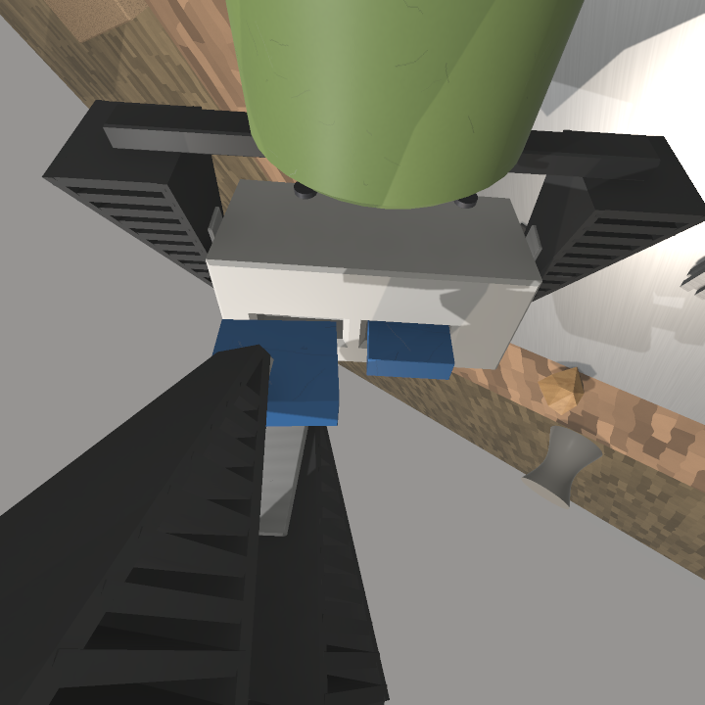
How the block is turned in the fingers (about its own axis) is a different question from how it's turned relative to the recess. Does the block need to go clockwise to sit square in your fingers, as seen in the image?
No
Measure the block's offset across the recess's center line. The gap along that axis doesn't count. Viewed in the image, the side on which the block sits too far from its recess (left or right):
Left
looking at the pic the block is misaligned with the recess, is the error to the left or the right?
to the left
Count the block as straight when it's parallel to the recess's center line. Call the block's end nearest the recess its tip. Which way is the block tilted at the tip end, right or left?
Left
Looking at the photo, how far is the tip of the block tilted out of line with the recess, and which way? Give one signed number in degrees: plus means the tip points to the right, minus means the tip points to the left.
-4°
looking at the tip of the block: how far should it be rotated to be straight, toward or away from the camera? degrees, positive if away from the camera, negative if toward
-7°
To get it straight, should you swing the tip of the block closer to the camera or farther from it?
closer
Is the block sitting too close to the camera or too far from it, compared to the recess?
Too close
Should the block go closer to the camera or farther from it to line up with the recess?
Farther
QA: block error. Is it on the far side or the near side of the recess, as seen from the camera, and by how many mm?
Near side, 25.2 mm
